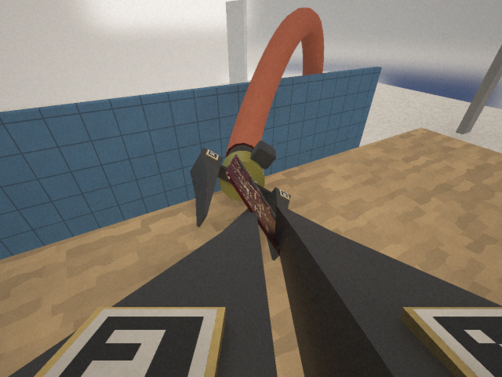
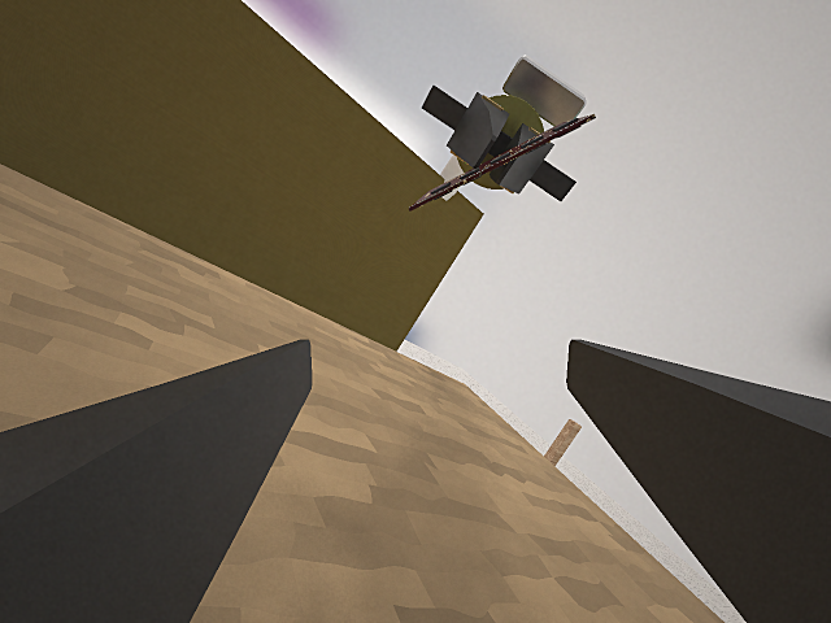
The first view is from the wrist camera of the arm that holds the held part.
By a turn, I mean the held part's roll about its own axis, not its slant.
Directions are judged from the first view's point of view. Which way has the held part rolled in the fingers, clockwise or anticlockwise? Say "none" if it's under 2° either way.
anticlockwise
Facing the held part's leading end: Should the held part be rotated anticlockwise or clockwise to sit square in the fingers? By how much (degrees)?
32° anticlockwise
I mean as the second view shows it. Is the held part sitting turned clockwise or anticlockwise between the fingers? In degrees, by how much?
32° clockwise
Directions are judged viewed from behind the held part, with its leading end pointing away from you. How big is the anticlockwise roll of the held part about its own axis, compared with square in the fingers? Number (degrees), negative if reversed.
32
